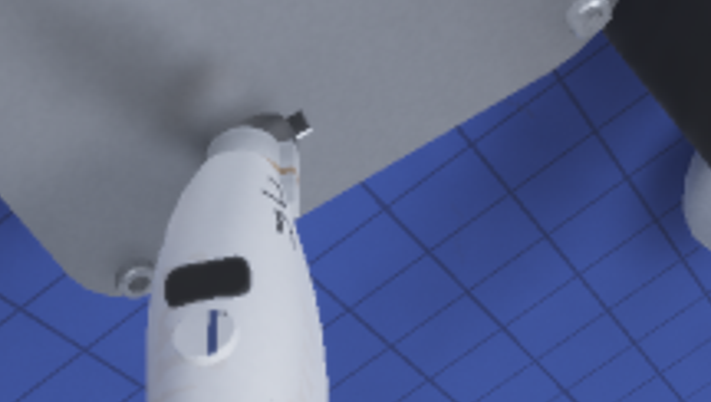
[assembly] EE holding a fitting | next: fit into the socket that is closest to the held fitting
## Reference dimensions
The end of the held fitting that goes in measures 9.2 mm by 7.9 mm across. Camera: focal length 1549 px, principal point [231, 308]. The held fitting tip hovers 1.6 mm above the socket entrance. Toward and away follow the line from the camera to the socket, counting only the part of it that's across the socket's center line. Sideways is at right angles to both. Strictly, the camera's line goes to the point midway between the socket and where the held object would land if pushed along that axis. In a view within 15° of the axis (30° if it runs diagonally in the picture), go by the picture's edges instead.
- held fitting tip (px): [245, 157]
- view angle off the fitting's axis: 40°
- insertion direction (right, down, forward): [-0.36, -0.72, 0.60]
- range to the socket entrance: 15.7 cm
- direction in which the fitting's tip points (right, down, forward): [0.02, -0.71, 0.70]
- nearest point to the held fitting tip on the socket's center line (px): [262, 160]
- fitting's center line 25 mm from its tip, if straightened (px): [347, 340]
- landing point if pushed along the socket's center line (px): [239, 146]
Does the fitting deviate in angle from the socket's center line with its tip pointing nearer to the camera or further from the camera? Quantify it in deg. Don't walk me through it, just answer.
further, 13°
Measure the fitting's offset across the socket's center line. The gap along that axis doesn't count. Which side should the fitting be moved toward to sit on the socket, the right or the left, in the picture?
right
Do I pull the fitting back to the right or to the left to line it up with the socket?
right
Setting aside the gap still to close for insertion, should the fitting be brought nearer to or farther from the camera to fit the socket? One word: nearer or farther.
farther
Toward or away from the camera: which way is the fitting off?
Toward the camera
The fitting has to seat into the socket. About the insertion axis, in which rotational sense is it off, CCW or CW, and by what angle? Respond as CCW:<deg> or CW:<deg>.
CW:8
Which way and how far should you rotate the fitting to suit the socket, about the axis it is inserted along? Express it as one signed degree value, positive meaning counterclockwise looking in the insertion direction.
+8°
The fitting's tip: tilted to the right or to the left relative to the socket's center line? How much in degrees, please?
right, 19°
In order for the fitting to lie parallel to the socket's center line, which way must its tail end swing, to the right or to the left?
right
